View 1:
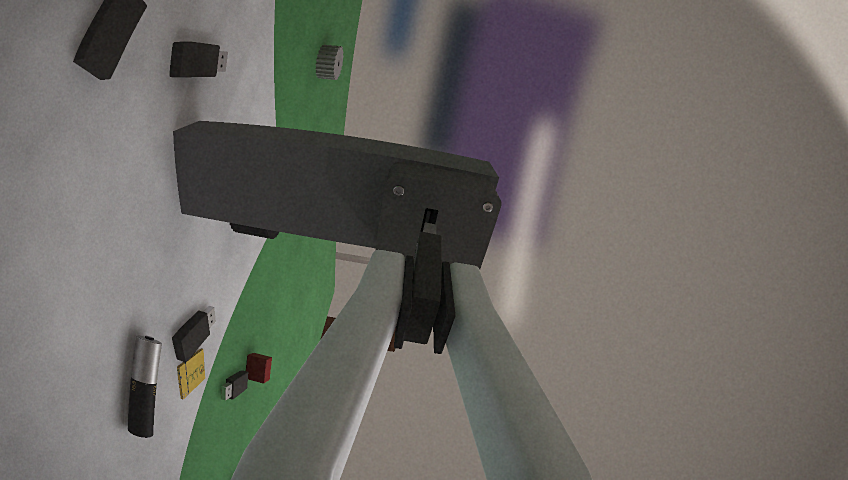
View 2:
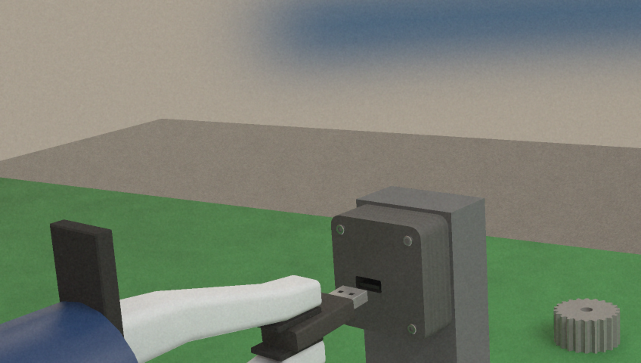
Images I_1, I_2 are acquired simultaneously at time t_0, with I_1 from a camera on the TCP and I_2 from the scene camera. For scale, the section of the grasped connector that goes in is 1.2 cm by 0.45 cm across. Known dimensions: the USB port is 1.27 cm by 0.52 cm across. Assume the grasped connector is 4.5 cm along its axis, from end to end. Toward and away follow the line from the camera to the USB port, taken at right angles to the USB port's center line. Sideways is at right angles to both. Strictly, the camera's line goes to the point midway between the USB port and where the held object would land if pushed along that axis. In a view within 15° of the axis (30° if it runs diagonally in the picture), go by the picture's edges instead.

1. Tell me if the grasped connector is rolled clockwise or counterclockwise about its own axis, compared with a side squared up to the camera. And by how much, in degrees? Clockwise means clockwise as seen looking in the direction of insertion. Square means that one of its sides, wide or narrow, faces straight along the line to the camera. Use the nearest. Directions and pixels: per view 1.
clockwise, 7.2°

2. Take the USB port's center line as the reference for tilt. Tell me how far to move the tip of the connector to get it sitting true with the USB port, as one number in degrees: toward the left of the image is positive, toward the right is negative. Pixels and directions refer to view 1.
3.3°

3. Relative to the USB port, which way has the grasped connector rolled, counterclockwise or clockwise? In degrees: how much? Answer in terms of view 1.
clockwise, 0.3°

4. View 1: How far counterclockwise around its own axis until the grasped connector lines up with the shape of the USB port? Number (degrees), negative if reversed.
0.3

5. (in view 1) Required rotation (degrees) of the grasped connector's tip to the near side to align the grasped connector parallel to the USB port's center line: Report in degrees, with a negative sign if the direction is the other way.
-0.4

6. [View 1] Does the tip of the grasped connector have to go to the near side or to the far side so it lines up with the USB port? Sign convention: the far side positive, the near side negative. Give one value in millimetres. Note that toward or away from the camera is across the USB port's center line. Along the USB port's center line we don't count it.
-1

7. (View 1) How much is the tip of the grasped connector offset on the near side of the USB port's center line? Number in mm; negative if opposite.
-1

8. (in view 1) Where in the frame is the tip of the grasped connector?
[427, 236]

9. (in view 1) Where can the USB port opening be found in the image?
[428, 223]

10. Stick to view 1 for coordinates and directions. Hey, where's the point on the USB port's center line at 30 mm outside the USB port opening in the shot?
[430, 266]

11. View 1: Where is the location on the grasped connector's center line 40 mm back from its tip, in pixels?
[421, 309]

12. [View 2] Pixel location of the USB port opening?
[368, 284]

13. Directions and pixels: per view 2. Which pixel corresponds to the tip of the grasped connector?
[355, 293]

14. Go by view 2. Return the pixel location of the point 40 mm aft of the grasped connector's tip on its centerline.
[288, 332]

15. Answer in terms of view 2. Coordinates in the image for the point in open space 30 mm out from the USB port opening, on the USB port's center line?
[319, 308]

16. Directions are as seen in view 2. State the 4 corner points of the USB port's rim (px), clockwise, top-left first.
[355, 275], [380, 280], [381, 293], [356, 288]

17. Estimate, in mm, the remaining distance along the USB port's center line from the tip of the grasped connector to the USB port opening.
10 mm

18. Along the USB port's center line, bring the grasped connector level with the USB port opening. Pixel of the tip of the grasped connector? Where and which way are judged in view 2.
[370, 285]

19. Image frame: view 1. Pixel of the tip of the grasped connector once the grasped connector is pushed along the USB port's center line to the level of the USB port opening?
[427, 225]
